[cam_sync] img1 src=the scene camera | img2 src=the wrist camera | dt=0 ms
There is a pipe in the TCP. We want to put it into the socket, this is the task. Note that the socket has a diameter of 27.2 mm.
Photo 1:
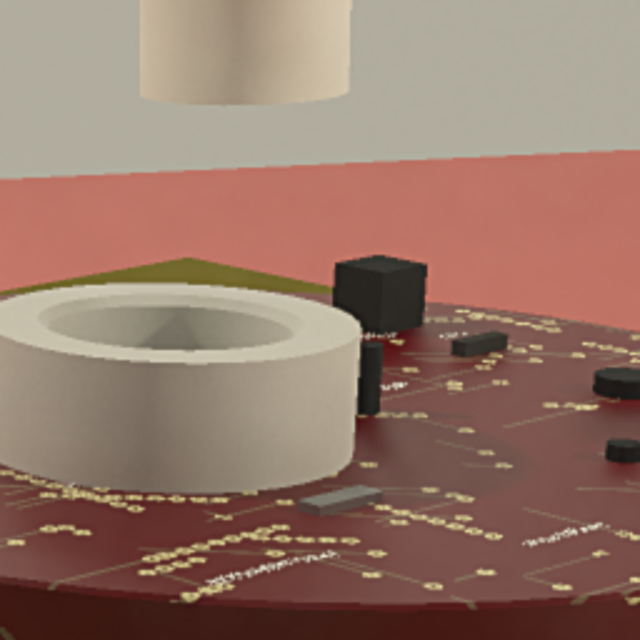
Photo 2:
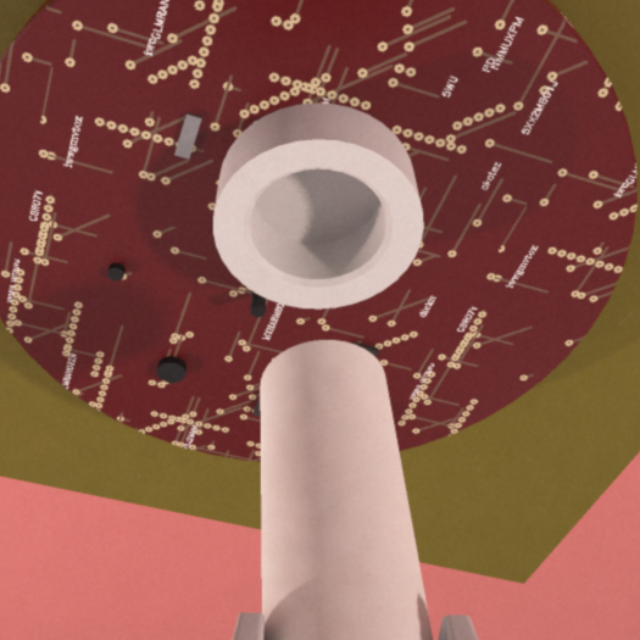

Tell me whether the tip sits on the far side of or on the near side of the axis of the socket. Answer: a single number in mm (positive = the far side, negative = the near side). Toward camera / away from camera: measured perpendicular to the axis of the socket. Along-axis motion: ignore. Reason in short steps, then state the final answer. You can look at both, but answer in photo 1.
Photo 1: tip at [243, 91], socket at [170, 321]
Photo 2: tip at [323, 385], socket at [318, 230]
Let g be the gap along the axis, d the offset away from photo 1's camera, and s the offset to the right in photo 1
s ≈ 6.7 mm
In photo 1 it looks 26.2 mm out along the axis: 0.98 g + 0.21 d = 26.2
In photo 2 it looks 28.8 mm out along the axis: 0.6 g + 0.75 d + 0.29 s = 28.8
Solving: g = 23.0 mm, d = 17.4 mm
=> 17.4
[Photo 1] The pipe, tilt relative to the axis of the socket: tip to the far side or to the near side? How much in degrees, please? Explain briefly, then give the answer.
If it were straight, the pipe would be seen about 81° from end-on
It's seen about 83° from end-on
Its tail end leans 83 - 81 = 2° to the far side, so its tip points to the near side
=> near side, 2°
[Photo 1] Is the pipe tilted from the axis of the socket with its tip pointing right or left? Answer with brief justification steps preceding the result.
Tip at [243, 91]
10 mm back along its center line: [244, 2]
If it were straight, that would be at [248, 2]
The difference has a component of 3.7 px left
At about 9.03 px/mm, that's 3.7 / 9.03 = 0.4 mm
Its tail end leans asin(0.4 / 10) = 2° that way, so its tip points right
=> right
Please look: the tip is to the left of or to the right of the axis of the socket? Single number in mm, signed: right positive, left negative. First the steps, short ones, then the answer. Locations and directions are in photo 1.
Tip at [243, 91], socket at [170, 321]
Gap along the axis ≈ 23.0 mm
Pushed straight in, it lands at [232, 291]
Its miss has a component of 59.9 px right
Scale that way ≈ 8.95 px/mm
Offset = 59.9 / 8.95 = 6.7 mm
=> 6.7
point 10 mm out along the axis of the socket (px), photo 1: [175, 232]
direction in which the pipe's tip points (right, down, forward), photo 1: [0.04, 0.96, 0.29]
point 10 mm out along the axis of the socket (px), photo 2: [319, 262]
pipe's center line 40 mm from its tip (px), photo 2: [343, 599]
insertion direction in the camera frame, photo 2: [0.01, -0.54, 0.84]
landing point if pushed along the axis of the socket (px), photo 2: [320, 301]
